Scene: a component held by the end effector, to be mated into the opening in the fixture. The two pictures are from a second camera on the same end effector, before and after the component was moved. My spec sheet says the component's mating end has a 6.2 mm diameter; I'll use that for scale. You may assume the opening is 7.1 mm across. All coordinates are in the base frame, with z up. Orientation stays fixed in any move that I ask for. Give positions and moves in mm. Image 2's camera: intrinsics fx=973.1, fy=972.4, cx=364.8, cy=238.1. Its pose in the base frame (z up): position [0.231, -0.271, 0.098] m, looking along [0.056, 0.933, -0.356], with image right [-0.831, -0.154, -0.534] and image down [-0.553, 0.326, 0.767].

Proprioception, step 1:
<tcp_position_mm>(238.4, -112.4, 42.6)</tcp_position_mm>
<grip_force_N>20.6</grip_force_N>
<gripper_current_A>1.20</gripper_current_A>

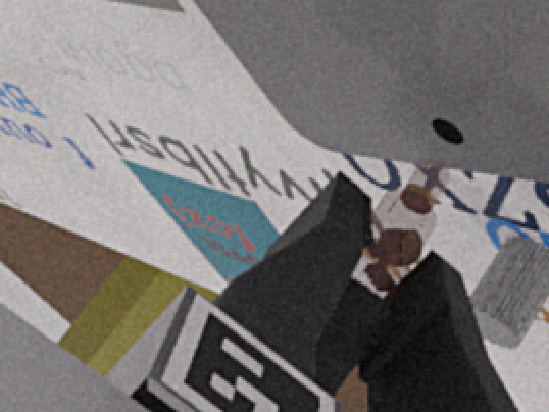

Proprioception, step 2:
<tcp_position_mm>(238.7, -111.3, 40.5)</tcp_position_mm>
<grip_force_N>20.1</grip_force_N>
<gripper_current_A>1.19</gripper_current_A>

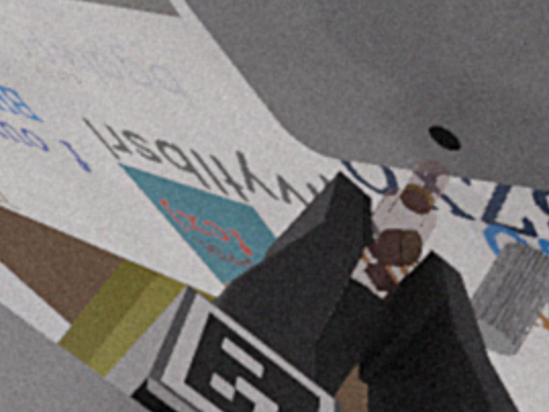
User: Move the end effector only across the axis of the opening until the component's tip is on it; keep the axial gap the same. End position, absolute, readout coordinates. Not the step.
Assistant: (240.9, -107.8, 40.5)
